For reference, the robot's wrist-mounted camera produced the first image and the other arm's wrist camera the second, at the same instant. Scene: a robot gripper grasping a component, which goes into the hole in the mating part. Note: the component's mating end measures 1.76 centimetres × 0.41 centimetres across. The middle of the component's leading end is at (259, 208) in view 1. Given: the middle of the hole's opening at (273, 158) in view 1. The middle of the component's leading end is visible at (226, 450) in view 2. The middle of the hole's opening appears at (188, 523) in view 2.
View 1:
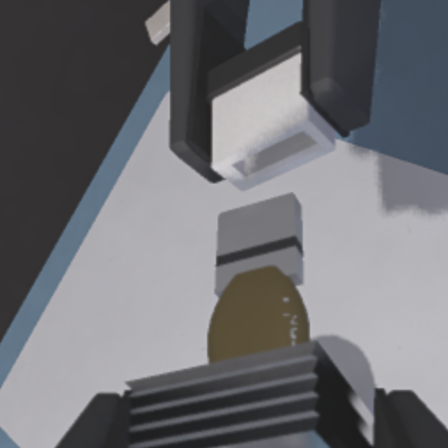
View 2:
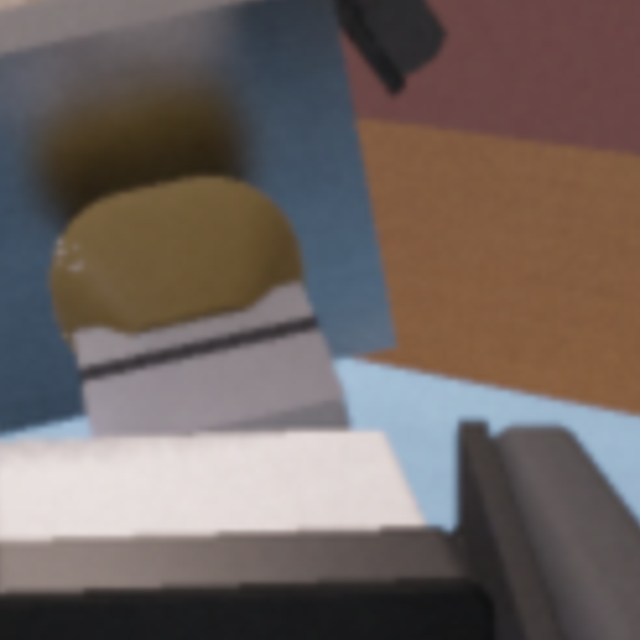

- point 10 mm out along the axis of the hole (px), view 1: (274, 195)
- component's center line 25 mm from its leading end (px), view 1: (258, 305)
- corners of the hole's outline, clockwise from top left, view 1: (230, 168), (303, 134), (316, 147), (245, 180)
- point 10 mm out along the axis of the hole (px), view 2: (176, 467)
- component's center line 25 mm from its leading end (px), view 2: (186, 312)
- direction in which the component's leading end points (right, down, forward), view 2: [0.10, 0.32, -0.94]
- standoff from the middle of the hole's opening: 12 mm
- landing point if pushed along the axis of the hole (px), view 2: (244, 516)
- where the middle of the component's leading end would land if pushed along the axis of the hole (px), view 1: (258, 163)

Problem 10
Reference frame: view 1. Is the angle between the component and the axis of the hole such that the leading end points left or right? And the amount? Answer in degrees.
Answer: 2° right

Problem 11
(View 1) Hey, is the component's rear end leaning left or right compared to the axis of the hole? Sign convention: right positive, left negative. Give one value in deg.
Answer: -2

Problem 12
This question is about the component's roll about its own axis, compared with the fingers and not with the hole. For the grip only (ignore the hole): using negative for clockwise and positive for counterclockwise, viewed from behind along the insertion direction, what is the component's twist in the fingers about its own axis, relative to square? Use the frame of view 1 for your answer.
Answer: 25°

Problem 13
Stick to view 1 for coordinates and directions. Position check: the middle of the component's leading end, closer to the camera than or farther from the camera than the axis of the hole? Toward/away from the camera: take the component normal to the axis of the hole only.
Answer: farther

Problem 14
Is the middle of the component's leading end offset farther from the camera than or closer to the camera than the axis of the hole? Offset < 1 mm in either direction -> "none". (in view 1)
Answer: farther

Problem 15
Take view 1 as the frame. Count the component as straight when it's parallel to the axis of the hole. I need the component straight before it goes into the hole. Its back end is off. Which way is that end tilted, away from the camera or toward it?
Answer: Toward the camera.

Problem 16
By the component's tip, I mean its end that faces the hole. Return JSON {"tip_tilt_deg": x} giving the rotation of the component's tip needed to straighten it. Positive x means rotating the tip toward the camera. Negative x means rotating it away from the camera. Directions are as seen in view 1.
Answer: {"tip_tilt_deg": 5}

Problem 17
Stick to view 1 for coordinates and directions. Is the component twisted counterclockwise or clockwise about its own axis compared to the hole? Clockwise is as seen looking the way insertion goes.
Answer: clockwise

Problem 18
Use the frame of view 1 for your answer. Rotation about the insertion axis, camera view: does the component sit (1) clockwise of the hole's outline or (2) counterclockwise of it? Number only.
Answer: 1
